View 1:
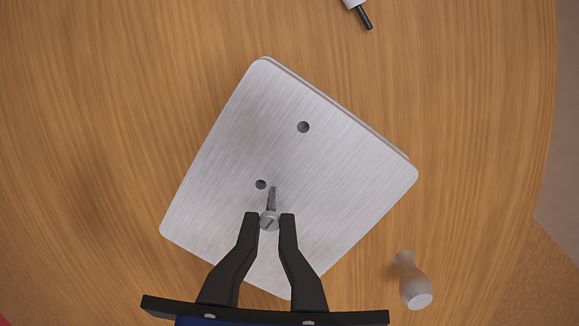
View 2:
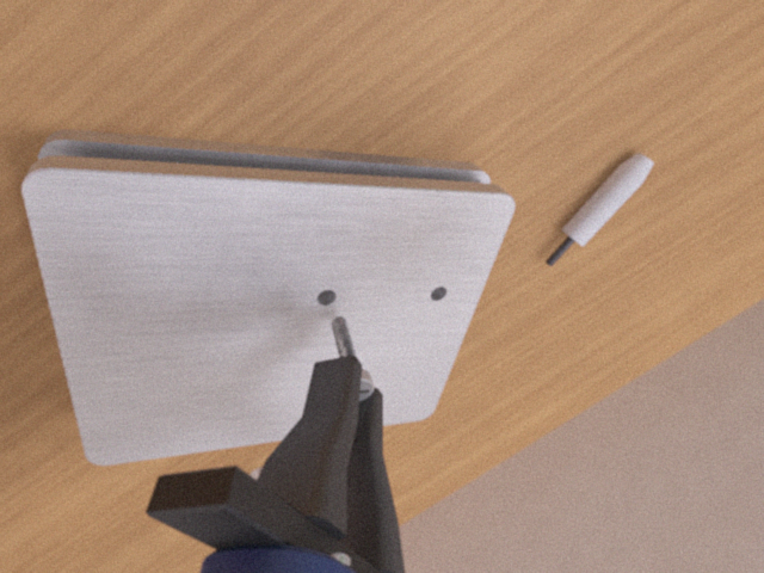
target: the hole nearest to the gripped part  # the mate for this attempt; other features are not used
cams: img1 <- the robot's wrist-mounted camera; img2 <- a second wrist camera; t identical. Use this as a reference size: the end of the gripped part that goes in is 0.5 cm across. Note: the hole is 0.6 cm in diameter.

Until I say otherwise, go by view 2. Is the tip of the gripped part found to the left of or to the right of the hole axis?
Right

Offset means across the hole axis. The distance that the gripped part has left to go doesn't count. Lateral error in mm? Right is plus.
0.8 mm

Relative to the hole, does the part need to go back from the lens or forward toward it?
Forward toward the lens, 7.2 mm.

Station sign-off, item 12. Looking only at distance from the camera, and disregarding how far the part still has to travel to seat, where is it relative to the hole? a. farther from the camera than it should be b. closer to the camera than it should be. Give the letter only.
a

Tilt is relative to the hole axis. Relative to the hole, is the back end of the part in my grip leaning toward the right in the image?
No

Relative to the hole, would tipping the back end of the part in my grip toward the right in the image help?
Yes

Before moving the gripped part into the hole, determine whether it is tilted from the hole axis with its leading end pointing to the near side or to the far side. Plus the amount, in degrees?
1° to the near side
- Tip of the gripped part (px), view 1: (273,189)
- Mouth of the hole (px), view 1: (260,184)
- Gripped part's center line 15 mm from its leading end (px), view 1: (271,207)
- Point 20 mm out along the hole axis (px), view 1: (255,205)
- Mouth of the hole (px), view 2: (326,297)
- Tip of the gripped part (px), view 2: (338,321)
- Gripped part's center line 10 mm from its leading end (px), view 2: (344,345)
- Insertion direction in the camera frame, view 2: [-0.31, -0.60, 0.74]
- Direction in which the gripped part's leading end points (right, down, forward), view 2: [-0.25, -0.63, 0.74]
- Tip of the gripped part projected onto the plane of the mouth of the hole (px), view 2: (335,313)
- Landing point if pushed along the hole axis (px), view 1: (274,185)
